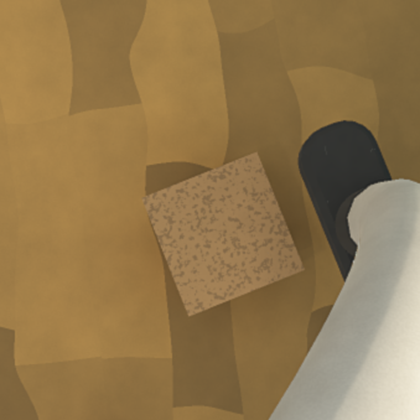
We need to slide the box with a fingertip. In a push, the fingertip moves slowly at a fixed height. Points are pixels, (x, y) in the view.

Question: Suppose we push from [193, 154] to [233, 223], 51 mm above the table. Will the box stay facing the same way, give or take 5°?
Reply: No
